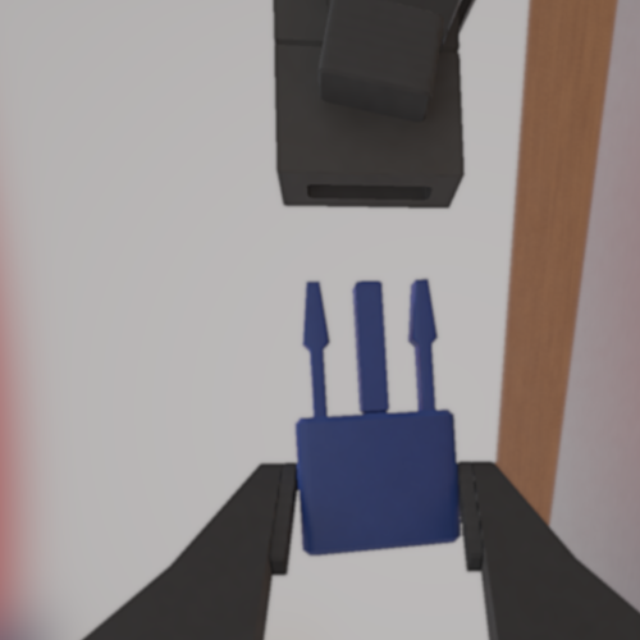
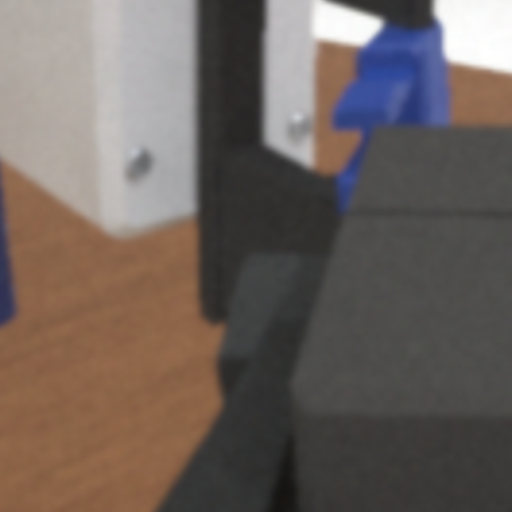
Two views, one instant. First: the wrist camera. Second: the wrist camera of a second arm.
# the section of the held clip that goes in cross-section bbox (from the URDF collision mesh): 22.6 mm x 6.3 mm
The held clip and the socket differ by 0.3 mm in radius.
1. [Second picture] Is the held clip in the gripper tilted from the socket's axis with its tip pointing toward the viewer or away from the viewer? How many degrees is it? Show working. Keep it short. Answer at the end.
Tip at [365, 197]
30 mm back along its center line: [404, 127]
If it were straight, that would be at [388, 120]
The difference has a component of 4.1 px away from the viewer
At about 7.05 px/mm, that's 4.1 / 7.05 = 0.6 mm
Its tail end leans asin(0.6 / 30) = 1° that way, so its tip points toward the viewer
So: toward, 1 deg
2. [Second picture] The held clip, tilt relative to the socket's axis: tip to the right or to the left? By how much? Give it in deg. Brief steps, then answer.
Tip at [365, 197]
30 mm back along its center line: [404, 127]
If it were straight, that would be at [388, 120]
The difference has a component of 16.9 px to the right
At about 7.45 px/mm, that's 16.9 / 7.45 = 2.3 mm
Its tail end leans asin(2.3 / 30) = 4° that way, so its tip points to the left
So: left, 4 deg
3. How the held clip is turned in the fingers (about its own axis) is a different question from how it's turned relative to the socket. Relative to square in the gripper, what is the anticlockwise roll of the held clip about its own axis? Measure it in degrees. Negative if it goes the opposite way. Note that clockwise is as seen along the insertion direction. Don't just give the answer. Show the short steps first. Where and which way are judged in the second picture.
Across its tip, its midline runs from [337, 197] to [393, 196]
Square in the fingers, that would run from [337, 194] to [393, 199]
So it's rolled about 7° clockwise
So: -7
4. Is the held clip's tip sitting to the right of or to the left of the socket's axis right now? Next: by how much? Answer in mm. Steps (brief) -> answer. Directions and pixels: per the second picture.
Tip at [365, 197], socket at [465, 285]
Gap along the axis ≈ 20.3 mm
Pushed straight in, it lands at [344, 268]
Its miss has a component of 122.3 px to the left
Scale that way ≈ 10.24 px/mm
Offset = 122.3 / 10.24 = 11.9 mm
So: left, 11.9 mm
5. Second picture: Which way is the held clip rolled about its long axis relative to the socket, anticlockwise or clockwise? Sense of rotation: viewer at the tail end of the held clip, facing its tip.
clockwise
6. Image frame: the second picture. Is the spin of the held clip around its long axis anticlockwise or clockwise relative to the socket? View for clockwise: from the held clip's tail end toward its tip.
clockwise
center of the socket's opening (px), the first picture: [369, 192]
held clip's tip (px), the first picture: [366, 283]
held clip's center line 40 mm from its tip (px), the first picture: [380, 519]
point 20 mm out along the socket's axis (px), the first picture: [373, 297]
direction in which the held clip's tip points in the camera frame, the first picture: [-0.06, -1.00, 0.00]
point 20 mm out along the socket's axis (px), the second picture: [470, 212]
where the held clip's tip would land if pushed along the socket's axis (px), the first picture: [363, 166]
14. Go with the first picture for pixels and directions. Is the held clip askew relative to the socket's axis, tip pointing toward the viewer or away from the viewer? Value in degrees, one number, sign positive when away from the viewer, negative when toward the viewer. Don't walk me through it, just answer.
-4
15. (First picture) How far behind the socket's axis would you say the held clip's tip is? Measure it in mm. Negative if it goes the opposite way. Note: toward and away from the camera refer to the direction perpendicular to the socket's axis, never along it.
-11.9
